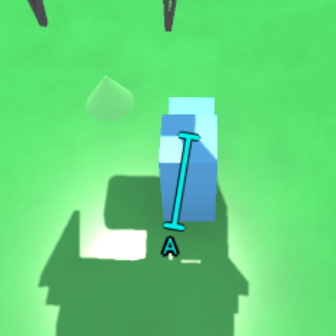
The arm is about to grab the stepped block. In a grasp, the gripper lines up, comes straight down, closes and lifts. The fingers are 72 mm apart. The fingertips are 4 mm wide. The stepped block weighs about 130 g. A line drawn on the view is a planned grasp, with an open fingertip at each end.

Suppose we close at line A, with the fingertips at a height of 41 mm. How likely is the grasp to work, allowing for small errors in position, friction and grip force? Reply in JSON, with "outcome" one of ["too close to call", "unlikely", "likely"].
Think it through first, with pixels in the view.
Open fingertips: (174, 226) and (188, 136)
Way in: clear.
The fingers overlap it by 29 mm from their tips.
Width at the pads: 40 mm
Once gripped, the pads press on it about 5° from head-on.
Weight: about 130 g
Center of mass: (190, 158), 16 mm horizontally from the middle of where it's gripped
The pads can hold that.
Answer: {"outcome": "likely"}
